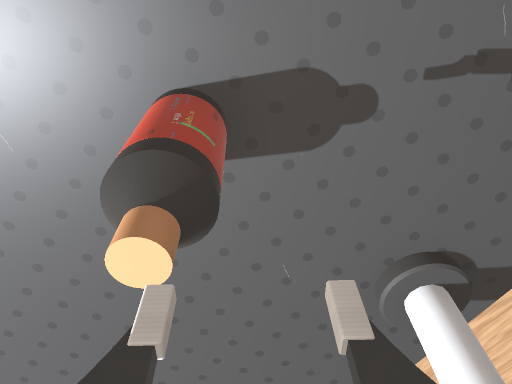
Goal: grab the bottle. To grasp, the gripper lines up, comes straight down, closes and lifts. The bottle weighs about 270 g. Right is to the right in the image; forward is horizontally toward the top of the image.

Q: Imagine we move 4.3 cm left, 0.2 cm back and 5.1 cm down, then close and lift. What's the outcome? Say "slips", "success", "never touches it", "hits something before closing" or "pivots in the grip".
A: slips

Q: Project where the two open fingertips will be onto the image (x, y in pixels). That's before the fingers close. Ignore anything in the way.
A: [96, 212] and [206, 210]

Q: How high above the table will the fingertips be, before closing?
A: 14.0 cm
